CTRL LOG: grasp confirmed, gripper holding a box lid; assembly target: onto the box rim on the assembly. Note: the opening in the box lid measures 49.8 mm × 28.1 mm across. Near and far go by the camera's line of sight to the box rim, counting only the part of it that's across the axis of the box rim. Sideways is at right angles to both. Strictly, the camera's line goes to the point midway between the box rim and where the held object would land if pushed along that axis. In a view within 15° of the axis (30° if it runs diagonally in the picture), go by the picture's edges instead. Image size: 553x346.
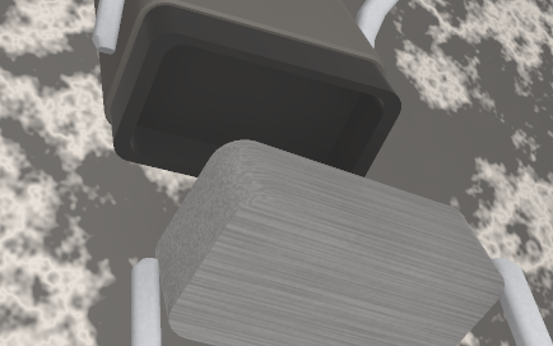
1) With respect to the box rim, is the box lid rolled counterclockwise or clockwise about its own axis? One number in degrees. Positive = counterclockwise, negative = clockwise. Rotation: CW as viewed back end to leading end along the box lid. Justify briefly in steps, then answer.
Across its leading end, its midline runs from (269, 296) to (357, 174)
Matched to the box rim, that would run from (277, 297) to (349, 172)
So it's rolled about 6° clockwise
=> -6
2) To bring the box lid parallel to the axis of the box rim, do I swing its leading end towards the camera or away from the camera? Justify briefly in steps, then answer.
If it were straight, the box lid would be seen about 42° from end-on
It's seen about 46° from end-on
Its back end leans 46 - 42 = 4° away from the camera, so its leading end points towards the camera
=> Away
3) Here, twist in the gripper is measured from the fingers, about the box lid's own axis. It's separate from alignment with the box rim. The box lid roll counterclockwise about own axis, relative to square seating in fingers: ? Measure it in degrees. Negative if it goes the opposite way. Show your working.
Across its leading end, its midline runs from (269, 296) to (357, 174)
Square in the fingers, that would run from (302, 298) to (321, 170)
So it's rolled about 26° clockwise
=> -26
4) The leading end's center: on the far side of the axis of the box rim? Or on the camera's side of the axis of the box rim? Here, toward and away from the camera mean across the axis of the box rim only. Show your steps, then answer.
Leading end at (311, 237), box rim at (257, 126)
Gap along the axis ≈ 13.9 mm
Pushed straight on, it lands at (293, 191)
Its miss has a component of 73.1 px away from the camera
Scale that way ≈ 4.29 px/mm
Offset = 73.1 / 4.29 = 17.0 mm
=> Far side
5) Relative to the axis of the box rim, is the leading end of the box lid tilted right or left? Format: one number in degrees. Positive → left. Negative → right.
+1
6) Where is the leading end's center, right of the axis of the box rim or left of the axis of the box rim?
Right
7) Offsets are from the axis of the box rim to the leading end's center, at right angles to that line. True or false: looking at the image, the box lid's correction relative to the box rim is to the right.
False
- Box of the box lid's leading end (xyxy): [144, 130, 476, 326]
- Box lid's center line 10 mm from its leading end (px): (328, 277)
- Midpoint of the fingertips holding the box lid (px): (323, 263)
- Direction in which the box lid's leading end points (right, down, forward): [-0.11, -0.54, 0.83]
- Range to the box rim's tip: 16.4 cm
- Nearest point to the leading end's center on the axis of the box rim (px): (273, 170)
